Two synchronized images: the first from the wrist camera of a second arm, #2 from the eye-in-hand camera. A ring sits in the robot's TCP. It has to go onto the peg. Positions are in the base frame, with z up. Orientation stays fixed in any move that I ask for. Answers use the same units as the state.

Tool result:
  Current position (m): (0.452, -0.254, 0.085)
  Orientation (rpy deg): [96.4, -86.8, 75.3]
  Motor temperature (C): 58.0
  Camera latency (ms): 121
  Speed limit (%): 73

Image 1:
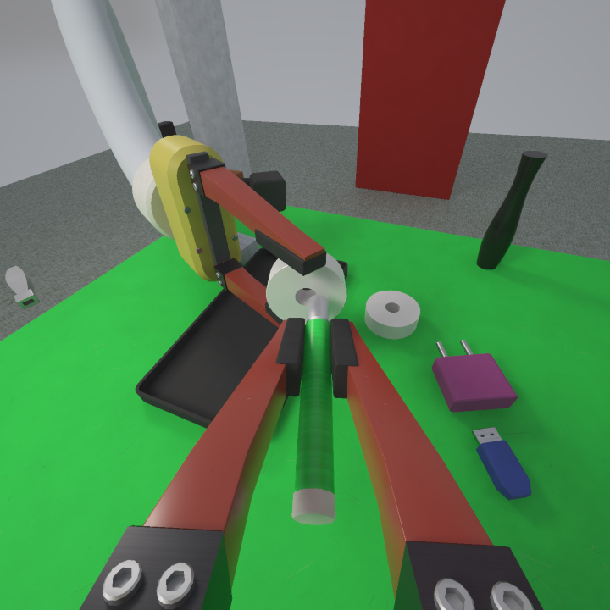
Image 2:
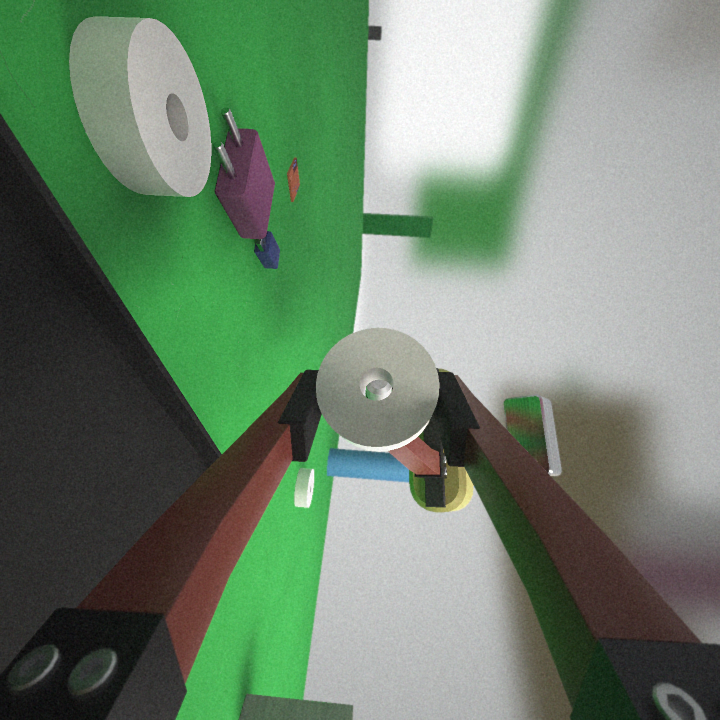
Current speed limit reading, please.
73%
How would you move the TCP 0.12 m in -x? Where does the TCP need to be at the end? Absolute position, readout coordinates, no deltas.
(0.332, -0.254, 0.085)
